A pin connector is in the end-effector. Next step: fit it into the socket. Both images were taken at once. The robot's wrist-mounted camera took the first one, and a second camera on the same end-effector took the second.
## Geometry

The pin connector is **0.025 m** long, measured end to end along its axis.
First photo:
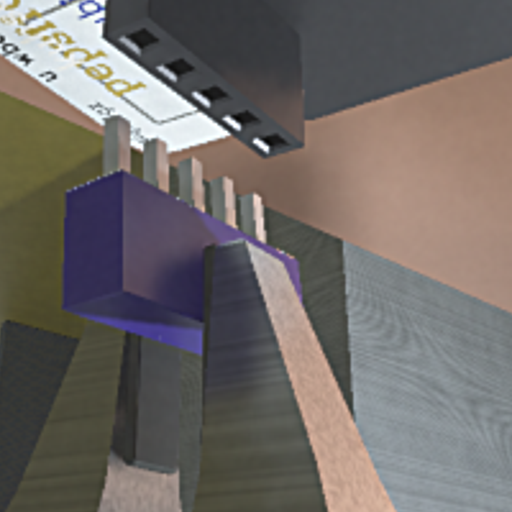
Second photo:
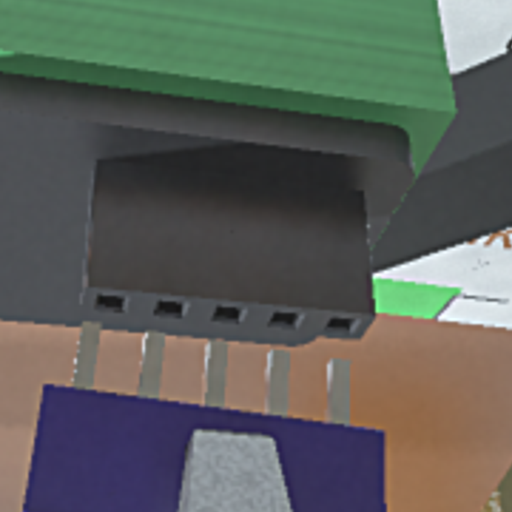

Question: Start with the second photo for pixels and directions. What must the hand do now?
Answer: Swing the pin connector's tail end 4° right and 2° closer to the camera, pivoting on its leading end. Shift the pin connector 1.6 mm right and 6.2 mm farther from the camera. Then slide it straight in.
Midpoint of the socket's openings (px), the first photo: (212, 96)
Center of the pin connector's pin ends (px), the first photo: (189, 162)
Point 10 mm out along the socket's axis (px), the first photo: (211, 159)
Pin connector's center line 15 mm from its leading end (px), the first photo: (195, 263)
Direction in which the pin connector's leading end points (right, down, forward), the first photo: [-0.06, -0.84, 0.53]
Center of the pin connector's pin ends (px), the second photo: (217, 344)
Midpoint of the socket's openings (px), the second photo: (229, 315)
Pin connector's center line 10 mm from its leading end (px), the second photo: (211, 419)
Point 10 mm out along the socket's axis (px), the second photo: (229, 382)
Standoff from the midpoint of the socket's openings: 7.7 mm
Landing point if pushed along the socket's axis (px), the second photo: (217, 292)
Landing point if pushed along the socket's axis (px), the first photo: (191, 116)
